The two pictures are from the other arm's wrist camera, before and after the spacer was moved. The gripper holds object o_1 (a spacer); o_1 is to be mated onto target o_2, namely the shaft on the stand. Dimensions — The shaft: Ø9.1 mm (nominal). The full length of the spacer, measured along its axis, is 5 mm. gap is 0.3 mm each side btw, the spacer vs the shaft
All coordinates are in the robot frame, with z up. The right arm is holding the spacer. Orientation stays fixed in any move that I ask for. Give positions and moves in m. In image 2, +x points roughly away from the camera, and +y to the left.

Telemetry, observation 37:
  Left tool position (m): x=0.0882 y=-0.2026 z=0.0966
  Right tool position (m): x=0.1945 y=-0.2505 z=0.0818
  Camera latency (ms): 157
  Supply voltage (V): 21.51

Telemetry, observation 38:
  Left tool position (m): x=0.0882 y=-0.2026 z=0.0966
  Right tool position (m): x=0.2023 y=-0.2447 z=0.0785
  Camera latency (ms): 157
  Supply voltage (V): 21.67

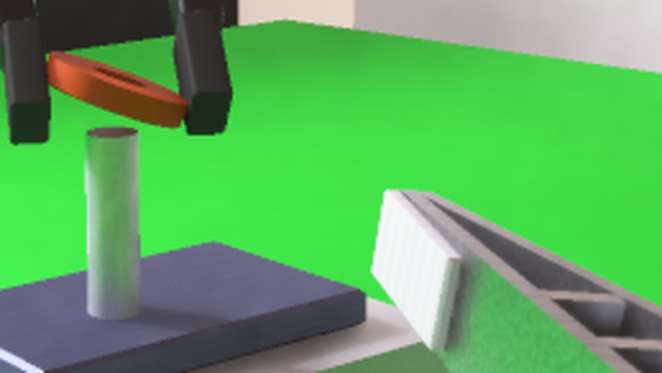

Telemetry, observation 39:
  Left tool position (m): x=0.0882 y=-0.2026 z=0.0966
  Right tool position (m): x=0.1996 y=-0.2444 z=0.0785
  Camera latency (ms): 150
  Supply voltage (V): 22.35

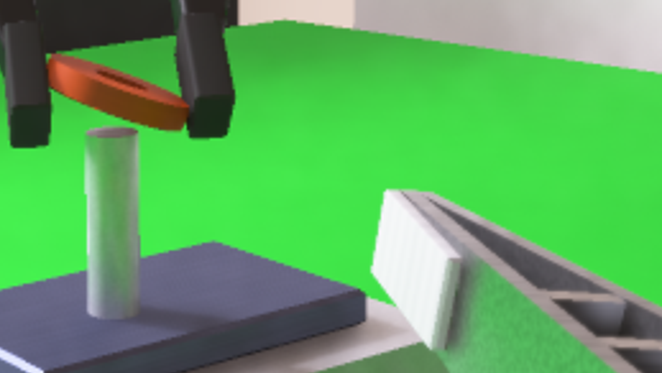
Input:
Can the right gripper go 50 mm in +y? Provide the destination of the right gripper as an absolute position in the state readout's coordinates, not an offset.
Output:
x=0.1996 y=-0.1944 z=0.0785

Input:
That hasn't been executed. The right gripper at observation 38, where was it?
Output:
x=0.2023 y=-0.2447 z=0.0785
